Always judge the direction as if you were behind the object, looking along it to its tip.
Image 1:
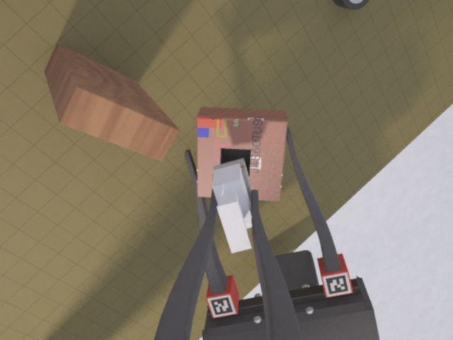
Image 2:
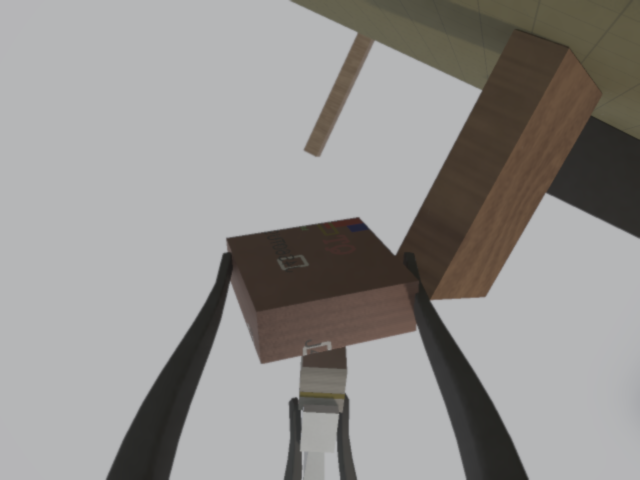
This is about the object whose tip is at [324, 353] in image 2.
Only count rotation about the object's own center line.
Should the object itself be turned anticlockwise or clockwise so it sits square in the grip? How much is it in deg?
clockwise, 18°

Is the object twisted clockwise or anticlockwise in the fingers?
anticlockwise
